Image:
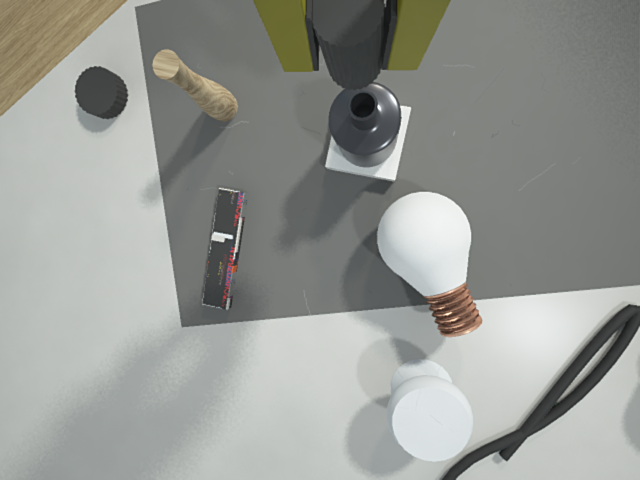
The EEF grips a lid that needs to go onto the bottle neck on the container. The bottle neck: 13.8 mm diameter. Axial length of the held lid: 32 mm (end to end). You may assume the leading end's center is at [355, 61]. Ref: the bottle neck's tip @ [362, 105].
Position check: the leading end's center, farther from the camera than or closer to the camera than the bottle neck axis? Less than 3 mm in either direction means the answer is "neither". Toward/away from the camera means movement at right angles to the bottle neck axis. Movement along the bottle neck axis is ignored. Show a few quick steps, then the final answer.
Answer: Leading end at [355, 61], bottle neck at [362, 105]
Gap along the axis ≈ 41.6 mm
Pushed straight on, it lands at [361, 101]
Its miss has a component of 4.2 px farther from the camera
Scale that way ≈ 2.23 px/mm
Offset = 4.2 / 2.23 = 1.9 mm
So: neither
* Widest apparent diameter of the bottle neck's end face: 32 px
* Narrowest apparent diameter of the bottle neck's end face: 30 px
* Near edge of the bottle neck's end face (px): [364, 120]
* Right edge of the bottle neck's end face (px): [377, 102]
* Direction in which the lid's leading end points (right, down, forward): [0.16, -0.05, 0.99]
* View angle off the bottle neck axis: 17°
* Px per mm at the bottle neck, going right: 2.2
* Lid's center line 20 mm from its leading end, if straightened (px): [350, 31]
